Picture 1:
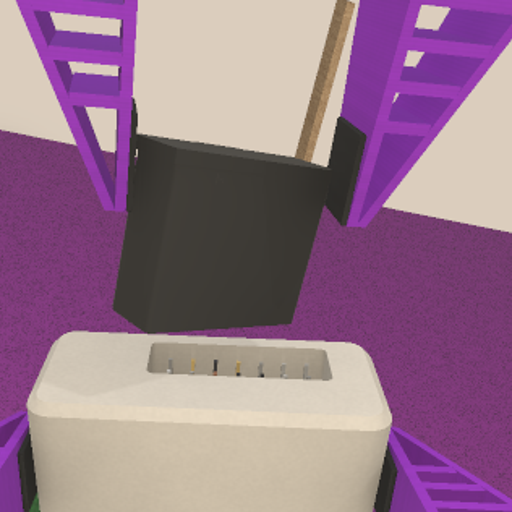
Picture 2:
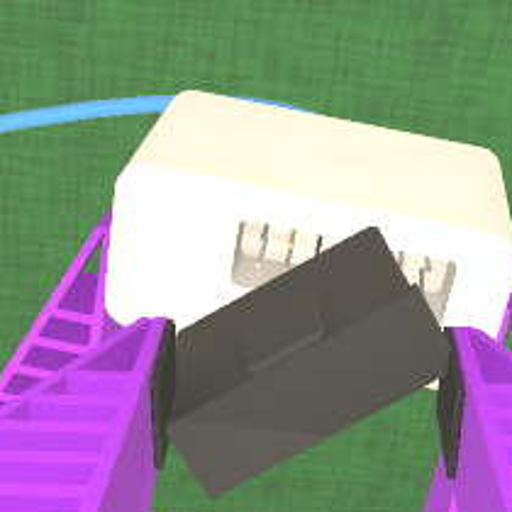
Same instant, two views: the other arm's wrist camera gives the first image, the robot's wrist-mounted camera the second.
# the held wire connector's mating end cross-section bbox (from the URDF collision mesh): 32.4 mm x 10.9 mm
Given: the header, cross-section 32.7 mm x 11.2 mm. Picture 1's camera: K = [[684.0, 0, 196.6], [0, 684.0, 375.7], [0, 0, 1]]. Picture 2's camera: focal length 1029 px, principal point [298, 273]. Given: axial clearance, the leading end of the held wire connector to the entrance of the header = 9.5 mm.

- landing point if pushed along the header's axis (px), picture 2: [298, 278]

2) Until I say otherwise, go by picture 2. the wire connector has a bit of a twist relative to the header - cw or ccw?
ccw

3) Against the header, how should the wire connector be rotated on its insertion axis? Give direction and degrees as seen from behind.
Clockwise 38.5°

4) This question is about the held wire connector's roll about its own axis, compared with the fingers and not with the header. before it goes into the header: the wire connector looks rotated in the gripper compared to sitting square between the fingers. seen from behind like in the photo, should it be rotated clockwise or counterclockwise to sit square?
clockwise

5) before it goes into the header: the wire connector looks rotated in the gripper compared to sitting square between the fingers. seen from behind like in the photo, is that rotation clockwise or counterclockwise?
counterclockwise
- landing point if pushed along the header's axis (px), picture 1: [204, 365]

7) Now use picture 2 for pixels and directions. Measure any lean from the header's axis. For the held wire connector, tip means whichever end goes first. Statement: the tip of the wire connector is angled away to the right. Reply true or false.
false

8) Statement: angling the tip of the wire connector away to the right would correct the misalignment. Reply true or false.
true
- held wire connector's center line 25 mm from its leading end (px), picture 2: [310, 387]
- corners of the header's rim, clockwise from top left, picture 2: [239, 218], [459, 262], [441, 327], [228, 284]
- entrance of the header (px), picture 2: [341, 274]
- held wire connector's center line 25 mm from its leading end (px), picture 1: [239, 169]
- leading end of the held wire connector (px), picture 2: [292, 308]
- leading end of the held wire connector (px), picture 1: [206, 317]

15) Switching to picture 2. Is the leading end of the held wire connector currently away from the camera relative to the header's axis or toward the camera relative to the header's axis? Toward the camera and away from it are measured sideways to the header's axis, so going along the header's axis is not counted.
away

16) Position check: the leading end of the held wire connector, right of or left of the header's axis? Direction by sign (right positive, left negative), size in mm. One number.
-6
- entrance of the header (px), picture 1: [239, 360]
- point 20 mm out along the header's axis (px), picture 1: [246, 256]

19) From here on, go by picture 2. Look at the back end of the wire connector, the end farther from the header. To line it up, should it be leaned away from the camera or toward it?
Away
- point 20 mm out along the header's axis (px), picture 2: [331, 342]
